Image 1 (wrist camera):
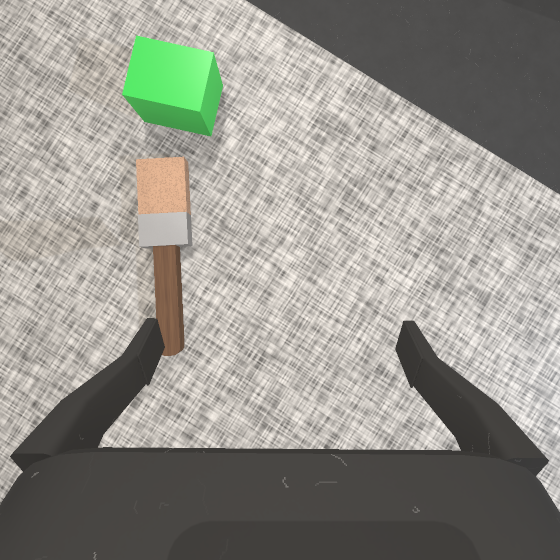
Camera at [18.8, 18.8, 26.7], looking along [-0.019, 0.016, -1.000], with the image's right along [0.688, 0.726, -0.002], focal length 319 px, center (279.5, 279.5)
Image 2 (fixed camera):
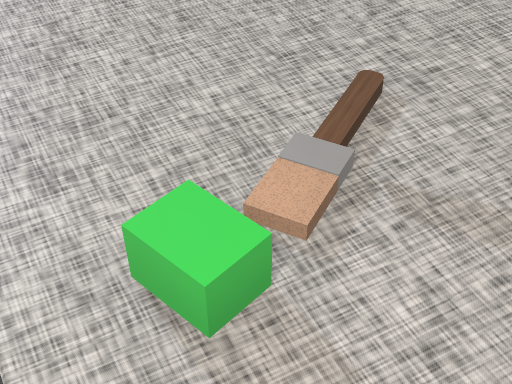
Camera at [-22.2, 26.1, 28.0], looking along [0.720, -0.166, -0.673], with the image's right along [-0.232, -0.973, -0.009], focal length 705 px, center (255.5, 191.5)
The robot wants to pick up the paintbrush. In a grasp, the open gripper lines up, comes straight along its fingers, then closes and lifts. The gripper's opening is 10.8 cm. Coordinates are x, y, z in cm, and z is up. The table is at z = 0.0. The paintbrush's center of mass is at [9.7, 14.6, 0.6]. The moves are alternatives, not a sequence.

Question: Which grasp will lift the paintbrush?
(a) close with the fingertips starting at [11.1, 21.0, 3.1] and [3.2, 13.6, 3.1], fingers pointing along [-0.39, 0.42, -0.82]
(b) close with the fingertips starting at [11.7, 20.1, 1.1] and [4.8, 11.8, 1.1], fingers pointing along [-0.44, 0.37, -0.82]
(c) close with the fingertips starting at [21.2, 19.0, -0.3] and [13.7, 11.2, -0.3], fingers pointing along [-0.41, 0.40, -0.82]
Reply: (b)

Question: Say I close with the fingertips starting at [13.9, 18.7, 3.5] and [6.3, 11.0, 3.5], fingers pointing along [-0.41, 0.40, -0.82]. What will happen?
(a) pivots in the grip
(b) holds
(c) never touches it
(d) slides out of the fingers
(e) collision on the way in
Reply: c

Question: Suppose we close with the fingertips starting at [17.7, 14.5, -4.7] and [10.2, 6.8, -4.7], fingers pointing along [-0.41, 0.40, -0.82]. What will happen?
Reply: A finger hits the table on the way in.

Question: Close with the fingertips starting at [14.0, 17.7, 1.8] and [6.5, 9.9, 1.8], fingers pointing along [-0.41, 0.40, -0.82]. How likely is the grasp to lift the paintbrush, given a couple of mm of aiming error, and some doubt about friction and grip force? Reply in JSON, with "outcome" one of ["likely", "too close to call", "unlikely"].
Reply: {"outcome": "too close to call"}
